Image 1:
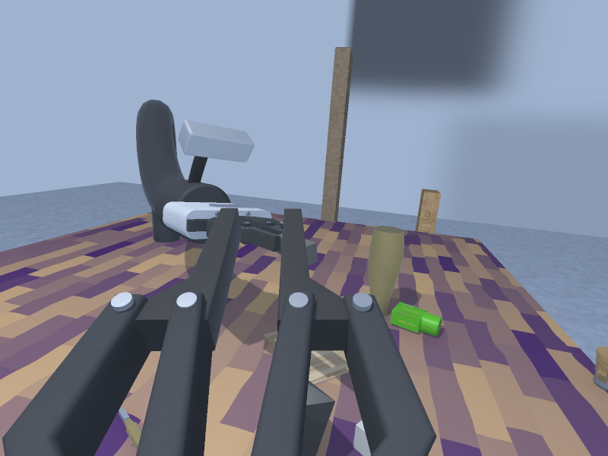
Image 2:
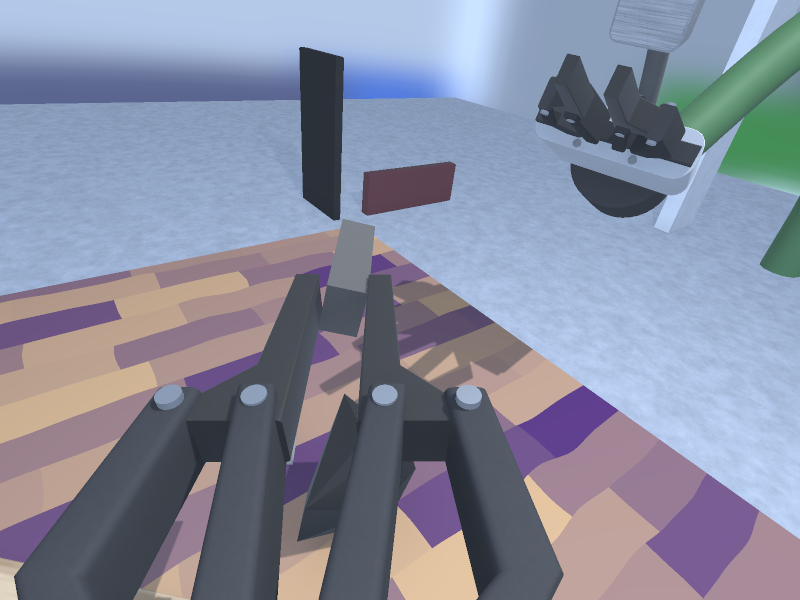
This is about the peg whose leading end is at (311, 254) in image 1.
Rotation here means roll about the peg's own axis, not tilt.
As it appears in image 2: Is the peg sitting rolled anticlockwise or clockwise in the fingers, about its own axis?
Clockwise

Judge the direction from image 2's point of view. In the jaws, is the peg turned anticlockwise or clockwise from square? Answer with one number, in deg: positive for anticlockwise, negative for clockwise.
-14

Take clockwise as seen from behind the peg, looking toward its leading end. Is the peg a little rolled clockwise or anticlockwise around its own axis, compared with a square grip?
Clockwise
